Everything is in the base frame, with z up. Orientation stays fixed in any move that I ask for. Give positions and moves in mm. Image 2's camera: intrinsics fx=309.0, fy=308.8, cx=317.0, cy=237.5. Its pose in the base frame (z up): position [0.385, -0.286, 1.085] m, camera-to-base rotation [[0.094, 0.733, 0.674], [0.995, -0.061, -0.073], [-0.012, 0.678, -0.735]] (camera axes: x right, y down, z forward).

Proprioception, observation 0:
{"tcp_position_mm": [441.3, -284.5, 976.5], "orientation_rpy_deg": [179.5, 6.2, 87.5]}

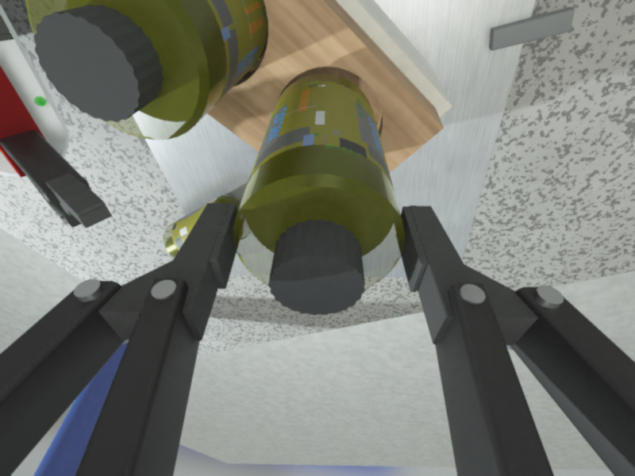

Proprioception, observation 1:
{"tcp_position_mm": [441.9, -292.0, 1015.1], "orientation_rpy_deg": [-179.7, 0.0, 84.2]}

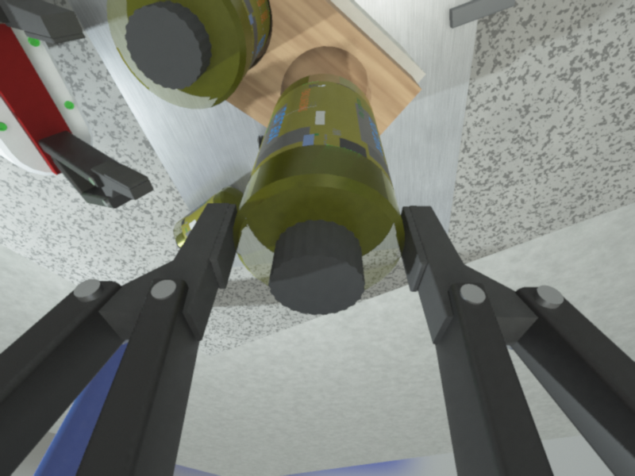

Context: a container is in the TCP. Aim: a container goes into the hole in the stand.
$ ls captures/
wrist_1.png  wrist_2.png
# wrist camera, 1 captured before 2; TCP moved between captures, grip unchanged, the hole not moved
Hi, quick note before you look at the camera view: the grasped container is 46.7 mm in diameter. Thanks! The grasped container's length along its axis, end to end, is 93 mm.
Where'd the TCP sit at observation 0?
[441.3, -284.5, 976.5]
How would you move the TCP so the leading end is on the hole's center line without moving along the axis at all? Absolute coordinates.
[443.8, -290.5, 1015.1]
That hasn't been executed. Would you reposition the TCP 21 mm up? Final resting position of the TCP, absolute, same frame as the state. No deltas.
[441.9, -292.0, 1036.1]
